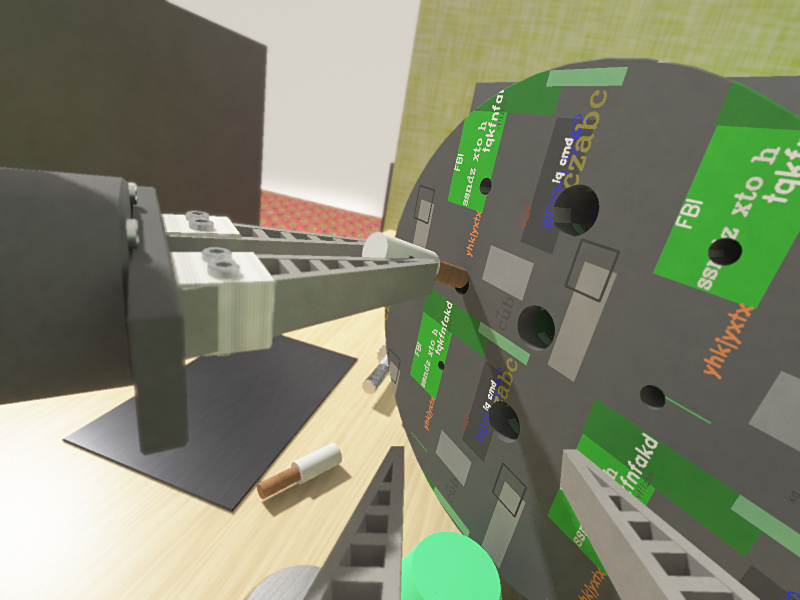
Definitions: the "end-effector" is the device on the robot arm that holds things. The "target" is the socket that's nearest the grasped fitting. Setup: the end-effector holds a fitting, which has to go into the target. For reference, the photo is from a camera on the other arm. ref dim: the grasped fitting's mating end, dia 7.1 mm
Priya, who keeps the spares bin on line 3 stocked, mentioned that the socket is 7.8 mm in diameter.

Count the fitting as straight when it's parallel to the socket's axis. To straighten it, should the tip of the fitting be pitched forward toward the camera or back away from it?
The tip should be pitched forward toward the camera.
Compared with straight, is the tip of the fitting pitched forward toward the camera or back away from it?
The tip is pitched back away from the camera.
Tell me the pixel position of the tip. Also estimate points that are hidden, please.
(460, 278)
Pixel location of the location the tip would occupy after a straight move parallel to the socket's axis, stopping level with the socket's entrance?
(463, 278)
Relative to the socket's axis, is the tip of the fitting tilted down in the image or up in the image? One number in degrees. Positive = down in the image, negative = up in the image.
12
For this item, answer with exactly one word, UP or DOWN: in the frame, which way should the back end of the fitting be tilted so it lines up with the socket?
DOWN
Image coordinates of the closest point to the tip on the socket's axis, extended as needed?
(458, 284)
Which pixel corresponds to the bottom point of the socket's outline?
(461, 294)
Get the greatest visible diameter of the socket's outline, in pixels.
22
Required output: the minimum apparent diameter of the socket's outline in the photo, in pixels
15
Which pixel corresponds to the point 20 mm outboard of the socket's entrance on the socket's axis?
(415, 286)
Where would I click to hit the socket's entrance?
(461, 284)
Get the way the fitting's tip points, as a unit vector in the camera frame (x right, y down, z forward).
[0.71, 0.16, 0.69]
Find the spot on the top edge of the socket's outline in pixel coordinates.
(460, 273)
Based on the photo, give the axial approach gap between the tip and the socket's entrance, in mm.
1.1
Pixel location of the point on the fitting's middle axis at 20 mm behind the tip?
(423, 266)
